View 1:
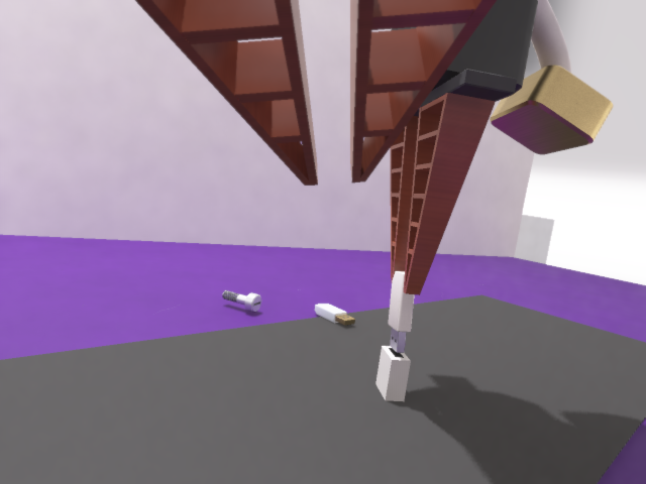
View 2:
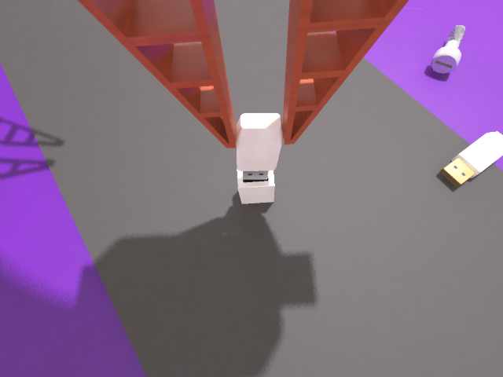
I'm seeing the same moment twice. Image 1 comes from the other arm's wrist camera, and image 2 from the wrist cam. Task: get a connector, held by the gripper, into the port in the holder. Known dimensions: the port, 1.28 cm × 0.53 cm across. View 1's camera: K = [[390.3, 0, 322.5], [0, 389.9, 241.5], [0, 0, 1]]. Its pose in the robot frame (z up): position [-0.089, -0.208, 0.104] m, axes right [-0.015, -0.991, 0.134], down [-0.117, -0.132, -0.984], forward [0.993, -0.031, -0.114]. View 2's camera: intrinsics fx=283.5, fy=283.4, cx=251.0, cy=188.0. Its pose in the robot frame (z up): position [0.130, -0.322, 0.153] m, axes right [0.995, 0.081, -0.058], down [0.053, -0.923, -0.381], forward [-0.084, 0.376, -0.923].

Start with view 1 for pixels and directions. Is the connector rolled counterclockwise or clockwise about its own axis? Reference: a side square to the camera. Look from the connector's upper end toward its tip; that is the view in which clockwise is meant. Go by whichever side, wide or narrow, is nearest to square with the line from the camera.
Counterclockwise
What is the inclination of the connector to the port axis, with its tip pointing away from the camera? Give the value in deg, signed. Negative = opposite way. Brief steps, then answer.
If it were straight, the connector would be seen about 70° from end-on
It's seen about 75° from end-on
Its upper end leans 75 - 70 = 5° away from the camera, so its tip points towards the camera
So: -5
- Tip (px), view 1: [396, 349]
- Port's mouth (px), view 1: [395, 352]
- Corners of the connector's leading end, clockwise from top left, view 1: [389, 346], [397, 346], [404, 353], [396, 352]
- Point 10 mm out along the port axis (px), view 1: [398, 335]
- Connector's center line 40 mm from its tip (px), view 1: [403, 278]
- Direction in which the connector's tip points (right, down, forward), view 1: [-0.09, 1.00, 0.02]
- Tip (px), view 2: [254, 175]
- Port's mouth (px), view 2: [255, 176]
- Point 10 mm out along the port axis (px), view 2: [254, 168]
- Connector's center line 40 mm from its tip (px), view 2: [260, 126]
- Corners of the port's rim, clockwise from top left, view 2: [242, 173], [267, 171], [268, 180], [242, 182]
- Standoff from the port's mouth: 2.0 mm
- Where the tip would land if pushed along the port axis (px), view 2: [255, 177]
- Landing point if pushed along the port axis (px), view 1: [396, 352]
